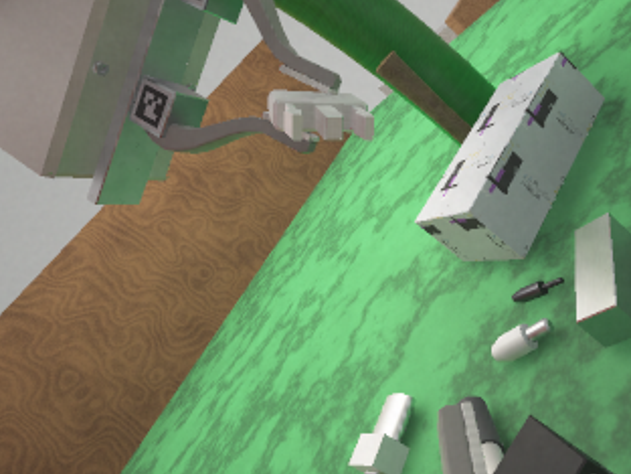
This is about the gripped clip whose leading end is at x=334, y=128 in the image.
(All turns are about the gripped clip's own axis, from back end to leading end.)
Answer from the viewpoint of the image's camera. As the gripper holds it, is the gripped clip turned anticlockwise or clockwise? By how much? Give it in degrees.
Anticlockwise, 21°
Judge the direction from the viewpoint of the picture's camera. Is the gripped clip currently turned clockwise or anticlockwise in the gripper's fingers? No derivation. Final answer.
Anticlockwise
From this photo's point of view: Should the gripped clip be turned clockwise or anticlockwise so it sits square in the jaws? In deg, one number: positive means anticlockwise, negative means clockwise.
-21
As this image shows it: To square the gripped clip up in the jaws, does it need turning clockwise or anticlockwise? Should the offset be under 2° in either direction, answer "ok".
Clockwise
